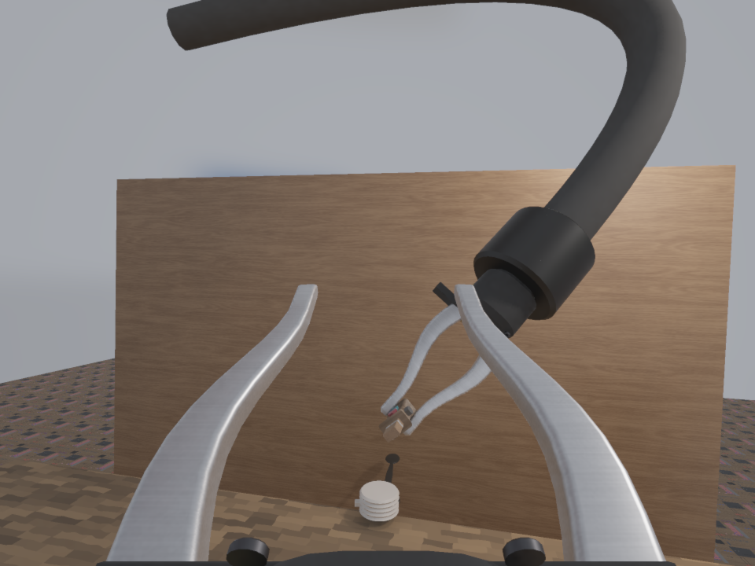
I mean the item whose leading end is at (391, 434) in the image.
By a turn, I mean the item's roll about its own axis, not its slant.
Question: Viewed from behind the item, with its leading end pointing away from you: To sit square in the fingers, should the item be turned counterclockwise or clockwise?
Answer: Clockwise
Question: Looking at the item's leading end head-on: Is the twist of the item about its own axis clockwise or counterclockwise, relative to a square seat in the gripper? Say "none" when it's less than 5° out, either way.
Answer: Clockwise
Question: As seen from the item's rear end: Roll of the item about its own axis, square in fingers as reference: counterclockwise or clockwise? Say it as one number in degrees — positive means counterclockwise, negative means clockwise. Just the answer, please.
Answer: 8
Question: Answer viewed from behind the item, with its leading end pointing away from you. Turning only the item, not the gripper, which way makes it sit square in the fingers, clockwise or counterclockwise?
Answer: Clockwise
